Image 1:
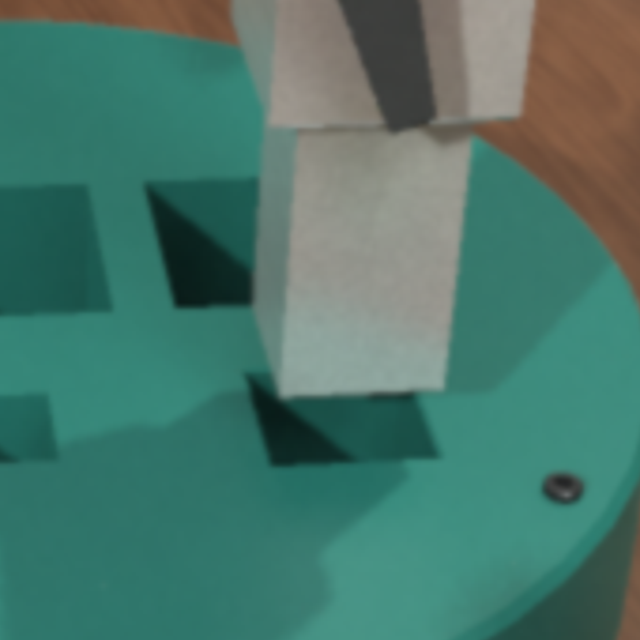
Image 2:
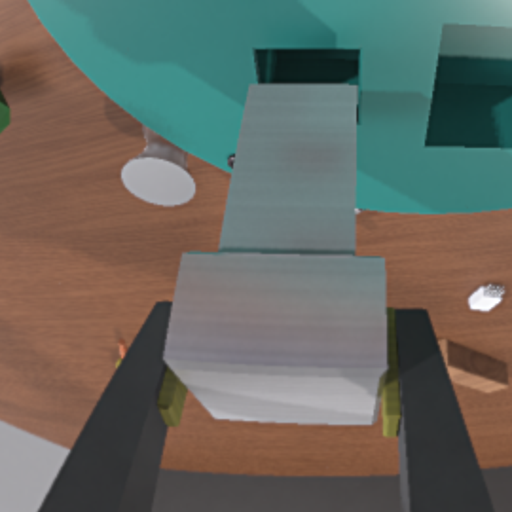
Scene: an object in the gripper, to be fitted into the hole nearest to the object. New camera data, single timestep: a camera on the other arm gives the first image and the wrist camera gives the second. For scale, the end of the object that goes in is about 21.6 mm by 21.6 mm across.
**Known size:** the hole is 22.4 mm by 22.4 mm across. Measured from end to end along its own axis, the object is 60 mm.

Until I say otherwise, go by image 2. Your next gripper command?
It's lined up and straight, so guide it straight in.
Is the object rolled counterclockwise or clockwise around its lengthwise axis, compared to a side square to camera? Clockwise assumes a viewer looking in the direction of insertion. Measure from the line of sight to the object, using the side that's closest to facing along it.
counterclockwise
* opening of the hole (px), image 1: [340, 412]
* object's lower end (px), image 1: [345, 352]
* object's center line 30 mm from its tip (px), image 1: [362, 154]
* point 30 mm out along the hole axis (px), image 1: [356, 220]
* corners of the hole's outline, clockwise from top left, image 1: [246, 370], [403, 363], [439, 455], [272, 464]
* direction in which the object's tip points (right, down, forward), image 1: [-0.03, 0.84, 0.54]
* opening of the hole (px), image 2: [309, 88]
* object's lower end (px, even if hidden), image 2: [305, 119]
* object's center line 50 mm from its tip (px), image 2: [287, 341]
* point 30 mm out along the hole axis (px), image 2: [299, 195]
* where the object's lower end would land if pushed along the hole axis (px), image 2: [309, 88]
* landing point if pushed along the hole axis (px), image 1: [340, 412]
